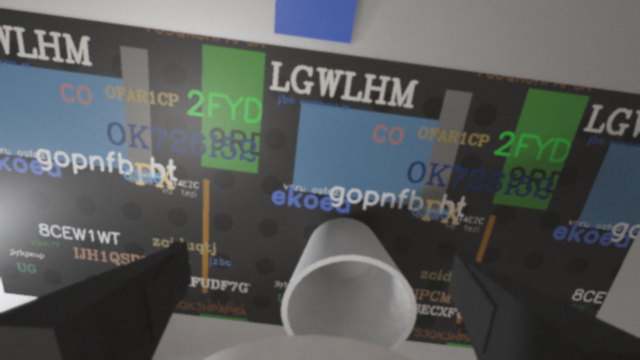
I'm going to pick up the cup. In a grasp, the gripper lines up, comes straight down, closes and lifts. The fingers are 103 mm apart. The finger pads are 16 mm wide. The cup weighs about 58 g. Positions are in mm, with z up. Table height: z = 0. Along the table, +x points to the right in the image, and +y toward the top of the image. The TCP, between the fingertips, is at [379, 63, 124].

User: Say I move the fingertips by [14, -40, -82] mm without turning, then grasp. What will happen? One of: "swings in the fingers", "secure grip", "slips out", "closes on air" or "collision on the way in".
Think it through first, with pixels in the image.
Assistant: Open fingertips: [267, 245] and [420, 251]
Their height above the table: 42 mm
Way in: clear.
The fingers overlap it by 32 mm from their tips.
Width at the pads: 74 mm
Once gripped, the pads press on it about 10° from head-on.
Weight: about 58 g
Center of mass: [345, 274], 27 mm horizontally from the middle of where it's gripped
The pads can hold that.
Answer: secure grip

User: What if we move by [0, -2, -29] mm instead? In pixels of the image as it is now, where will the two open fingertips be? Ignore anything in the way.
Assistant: [214, 231] and [428, 240]

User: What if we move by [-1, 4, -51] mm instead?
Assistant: [224, 201] and [415, 209]

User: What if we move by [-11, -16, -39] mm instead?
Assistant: [202, 246] and [398, 253]

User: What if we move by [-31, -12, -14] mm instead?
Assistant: [137, 266] and [365, 275]
